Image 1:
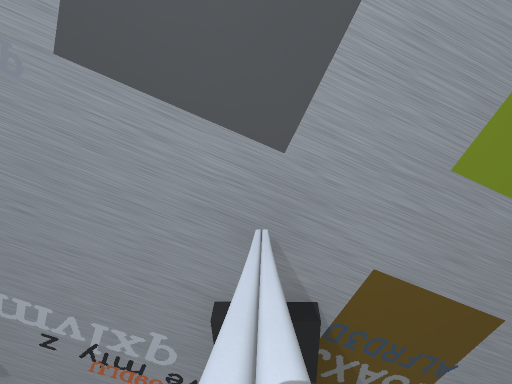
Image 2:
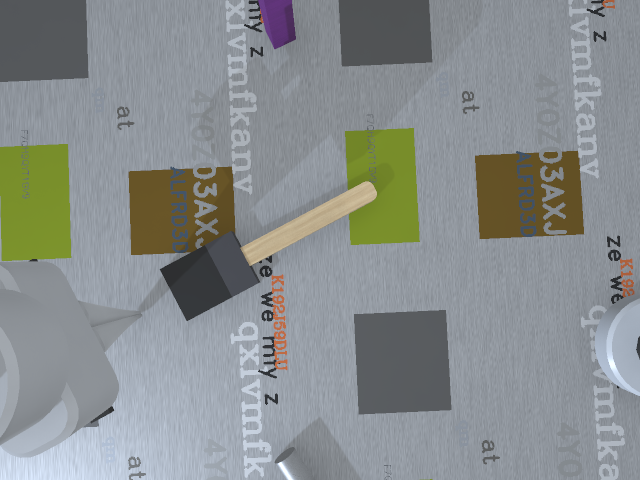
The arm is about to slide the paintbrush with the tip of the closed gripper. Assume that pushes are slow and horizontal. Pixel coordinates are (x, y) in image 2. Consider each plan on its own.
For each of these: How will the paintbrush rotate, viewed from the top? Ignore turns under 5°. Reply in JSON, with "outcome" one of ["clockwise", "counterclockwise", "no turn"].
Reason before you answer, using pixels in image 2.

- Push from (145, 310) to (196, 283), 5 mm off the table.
Center of mass: (251, 254)
The line of the push goes through the center of mass.
That leaves almost no lever to turn it.
Answer: {"outcome": "no turn"}

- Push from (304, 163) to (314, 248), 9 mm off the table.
Center of mass: (251, 254)
Looking along the push, its line passes 57 mm left of the center of mass.
Pushing on the left turns it clockwise.
Answer: {"outcome": "clockwise"}

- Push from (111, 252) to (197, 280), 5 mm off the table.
Center of mass: (251, 254)
Looking along the push, its line passes 37 mm right of the center of mass.
Pushing on the right turns it counterclockwise.
Answer: {"outcome": "counterclockwise"}

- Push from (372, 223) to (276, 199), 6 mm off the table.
Center of mass: (251, 254)
Looking along the push, its line passes 53 mm right of the center of mass.
Pushing on the right turns it counterclockwise.
Answer: {"outcome": "counterclockwise"}

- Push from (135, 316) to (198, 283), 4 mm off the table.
Center of mass: (251, 254)
The line of the push goes through the center of mass.
That leaves almost no lever to turn it.
Answer: {"outcome": "no turn"}
